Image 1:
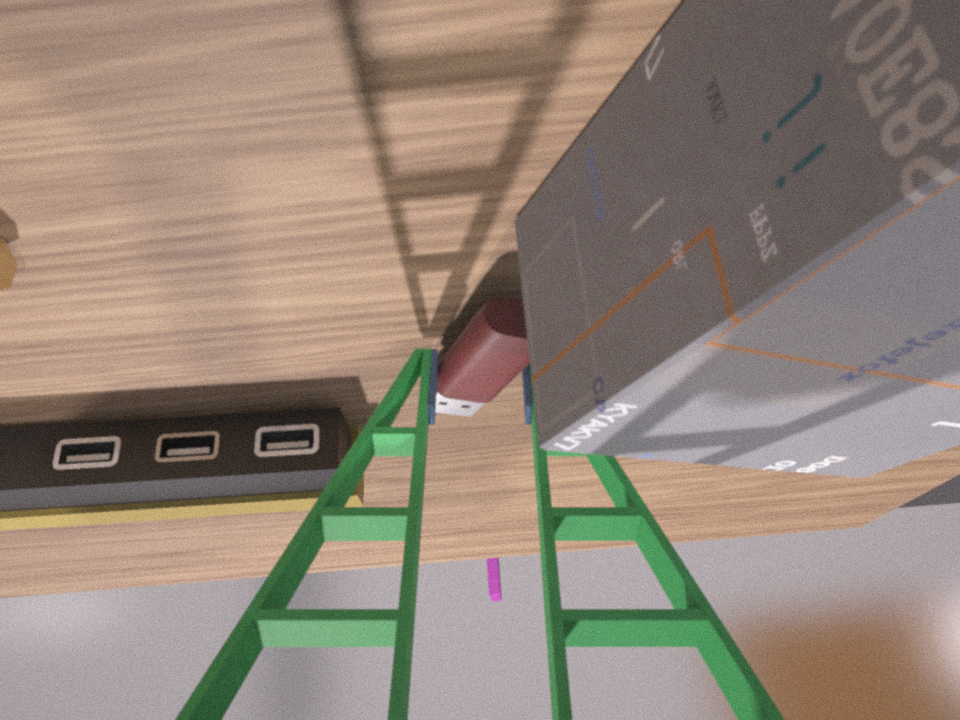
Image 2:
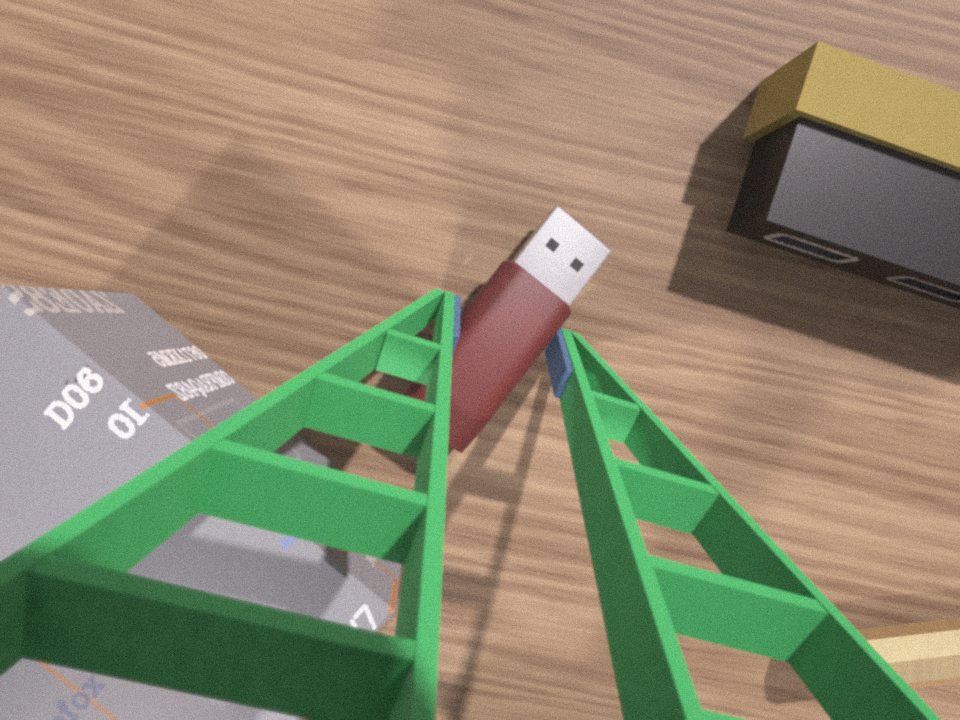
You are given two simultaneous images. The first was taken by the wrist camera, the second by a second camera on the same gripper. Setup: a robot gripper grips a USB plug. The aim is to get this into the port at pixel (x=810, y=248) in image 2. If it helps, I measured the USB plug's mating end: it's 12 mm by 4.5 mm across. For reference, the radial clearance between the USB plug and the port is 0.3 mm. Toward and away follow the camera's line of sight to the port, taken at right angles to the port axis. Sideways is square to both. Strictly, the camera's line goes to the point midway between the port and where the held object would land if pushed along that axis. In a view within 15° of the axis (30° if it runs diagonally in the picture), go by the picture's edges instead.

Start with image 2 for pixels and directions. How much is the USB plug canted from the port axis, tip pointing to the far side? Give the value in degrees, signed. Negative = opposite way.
8

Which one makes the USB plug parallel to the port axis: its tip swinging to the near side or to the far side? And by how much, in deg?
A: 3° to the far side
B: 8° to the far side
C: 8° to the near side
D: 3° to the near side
C

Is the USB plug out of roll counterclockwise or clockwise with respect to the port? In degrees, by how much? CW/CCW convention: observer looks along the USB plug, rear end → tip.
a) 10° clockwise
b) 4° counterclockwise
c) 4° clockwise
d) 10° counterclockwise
c

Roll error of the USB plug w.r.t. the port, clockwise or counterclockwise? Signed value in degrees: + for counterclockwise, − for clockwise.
-4

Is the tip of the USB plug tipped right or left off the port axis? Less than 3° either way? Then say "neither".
Right
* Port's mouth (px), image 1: (287, 440)
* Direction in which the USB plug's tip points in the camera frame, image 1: [-0.35, 0.41, 0.84]
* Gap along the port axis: 8 mm
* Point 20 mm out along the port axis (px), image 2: (773, 360)
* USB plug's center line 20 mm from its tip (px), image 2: (510, 322)
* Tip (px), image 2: (581, 229)
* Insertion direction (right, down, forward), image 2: [0.30, -0.95, -0.04]
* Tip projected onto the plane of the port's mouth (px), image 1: (448, 418)
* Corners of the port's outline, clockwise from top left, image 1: (260, 431), (314, 428), (313, 448), (259, 452)

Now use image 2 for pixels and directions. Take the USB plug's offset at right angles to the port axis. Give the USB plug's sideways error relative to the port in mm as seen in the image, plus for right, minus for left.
-37 mm

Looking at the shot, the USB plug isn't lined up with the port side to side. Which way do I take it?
Right
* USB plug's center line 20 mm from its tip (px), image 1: (477, 369)
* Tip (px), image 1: (446, 404)
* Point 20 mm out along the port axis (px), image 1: (263, 407)
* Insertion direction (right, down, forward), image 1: [0.00, 0.44, 0.90]
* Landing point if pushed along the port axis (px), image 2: (596, 181)
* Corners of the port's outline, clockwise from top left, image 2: (769, 238), (784, 235), (852, 258), (835, 260)

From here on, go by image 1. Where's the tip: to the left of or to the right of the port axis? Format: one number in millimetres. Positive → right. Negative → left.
37
